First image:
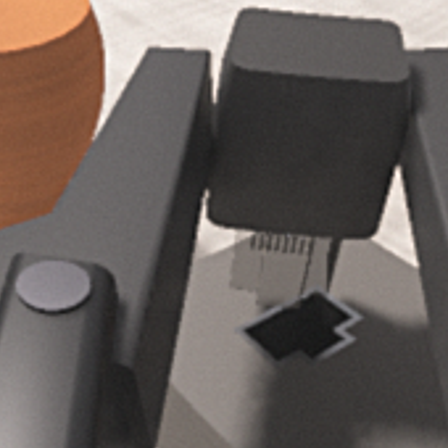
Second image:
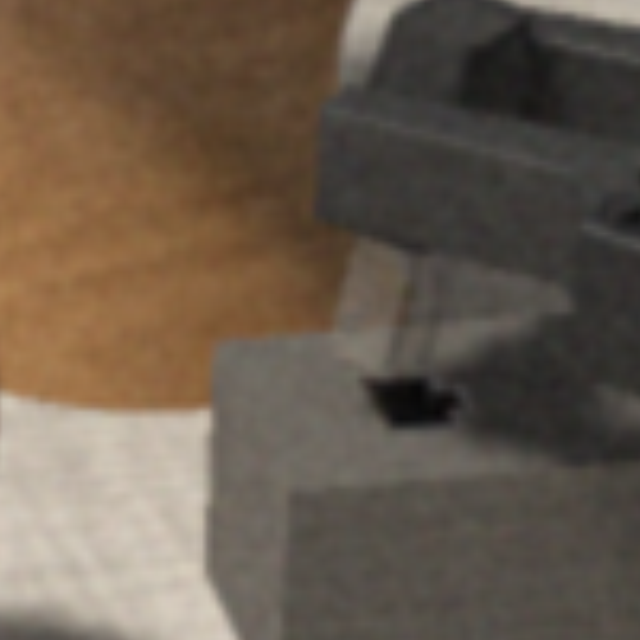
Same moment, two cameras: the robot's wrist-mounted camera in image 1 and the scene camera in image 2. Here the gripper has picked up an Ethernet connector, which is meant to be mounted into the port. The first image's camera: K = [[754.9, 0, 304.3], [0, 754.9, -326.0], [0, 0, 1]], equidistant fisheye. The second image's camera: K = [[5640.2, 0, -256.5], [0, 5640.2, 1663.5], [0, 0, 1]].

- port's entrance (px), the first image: x=298, y=324
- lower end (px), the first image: x=278, y=274
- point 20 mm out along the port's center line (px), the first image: x=298, y=214
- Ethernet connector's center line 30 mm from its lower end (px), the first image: x=309, y=105
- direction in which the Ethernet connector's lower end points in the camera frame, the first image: [-0.12, 0.98, 0.15]
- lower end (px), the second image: x=376, y=350
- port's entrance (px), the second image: x=410, y=403
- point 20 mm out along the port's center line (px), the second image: x=422, y=230
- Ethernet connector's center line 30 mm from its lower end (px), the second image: x=444, y=86
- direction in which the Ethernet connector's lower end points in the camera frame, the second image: [-0.17, 0.78, 0.60]
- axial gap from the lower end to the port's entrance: 6.4 mm
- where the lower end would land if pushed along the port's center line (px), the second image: x=372, y=404
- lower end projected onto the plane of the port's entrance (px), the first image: x=279, y=305

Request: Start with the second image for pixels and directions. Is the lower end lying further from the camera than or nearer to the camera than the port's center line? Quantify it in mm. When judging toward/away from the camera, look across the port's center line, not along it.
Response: nearer, 0.7 mm

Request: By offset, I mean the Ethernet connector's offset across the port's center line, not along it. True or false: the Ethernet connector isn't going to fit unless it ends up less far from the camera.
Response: False

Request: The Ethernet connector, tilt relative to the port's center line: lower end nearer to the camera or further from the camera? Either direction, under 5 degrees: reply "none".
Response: none

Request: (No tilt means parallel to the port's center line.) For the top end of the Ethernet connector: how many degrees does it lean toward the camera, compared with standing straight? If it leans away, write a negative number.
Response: -3°

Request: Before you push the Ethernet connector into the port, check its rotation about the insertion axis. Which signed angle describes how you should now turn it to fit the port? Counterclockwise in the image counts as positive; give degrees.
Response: +40°

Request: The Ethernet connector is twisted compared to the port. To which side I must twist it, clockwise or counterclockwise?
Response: Counterclockwise

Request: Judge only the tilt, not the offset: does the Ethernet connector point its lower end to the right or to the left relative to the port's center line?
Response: left

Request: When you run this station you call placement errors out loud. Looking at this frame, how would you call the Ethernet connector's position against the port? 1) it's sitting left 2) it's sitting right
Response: 1

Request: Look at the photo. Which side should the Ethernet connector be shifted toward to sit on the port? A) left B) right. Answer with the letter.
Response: B

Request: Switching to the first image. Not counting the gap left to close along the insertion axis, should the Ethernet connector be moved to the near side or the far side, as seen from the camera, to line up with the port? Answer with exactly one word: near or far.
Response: near

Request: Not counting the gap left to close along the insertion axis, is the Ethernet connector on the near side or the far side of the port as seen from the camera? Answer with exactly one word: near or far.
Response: far

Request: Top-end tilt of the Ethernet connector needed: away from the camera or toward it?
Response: The top end needs tilting 8° away from the camera.

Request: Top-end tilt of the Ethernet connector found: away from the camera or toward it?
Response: The top end is tilted 8° toward the camera.

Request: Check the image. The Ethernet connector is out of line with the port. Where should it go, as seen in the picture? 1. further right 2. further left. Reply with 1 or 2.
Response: 1

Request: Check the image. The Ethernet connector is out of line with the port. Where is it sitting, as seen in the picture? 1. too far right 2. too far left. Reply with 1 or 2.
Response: 2
